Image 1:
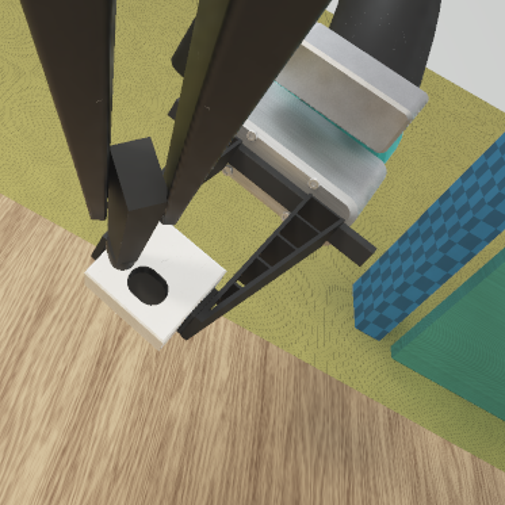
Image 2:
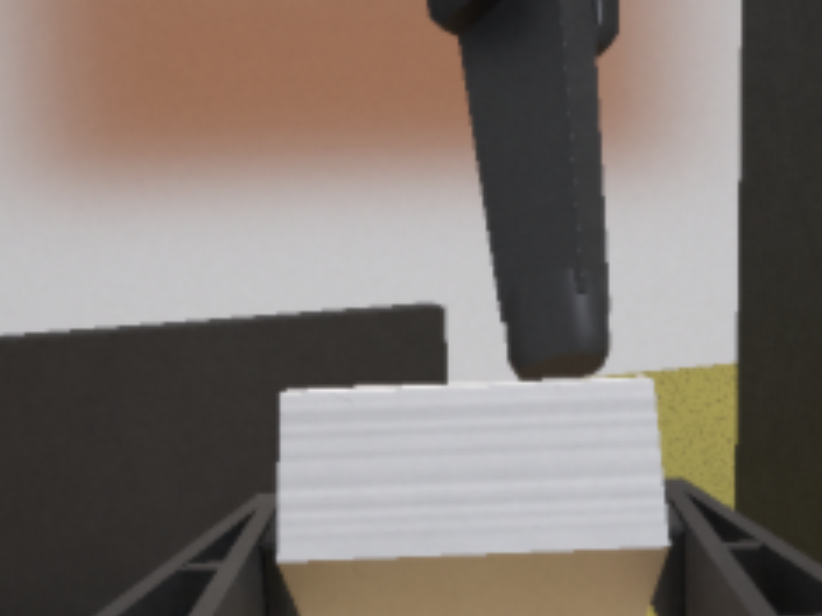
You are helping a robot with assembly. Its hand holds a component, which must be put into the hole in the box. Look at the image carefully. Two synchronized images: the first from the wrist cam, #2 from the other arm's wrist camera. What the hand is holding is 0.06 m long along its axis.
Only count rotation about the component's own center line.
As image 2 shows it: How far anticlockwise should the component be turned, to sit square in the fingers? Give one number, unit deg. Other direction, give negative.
+19
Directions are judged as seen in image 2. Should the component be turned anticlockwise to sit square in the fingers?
Yes
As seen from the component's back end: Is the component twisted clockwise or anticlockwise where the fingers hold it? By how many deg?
Anticlockwise, 19°
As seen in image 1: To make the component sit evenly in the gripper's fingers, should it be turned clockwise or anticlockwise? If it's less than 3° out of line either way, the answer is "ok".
Clockwise
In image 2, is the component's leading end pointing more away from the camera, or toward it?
Toward
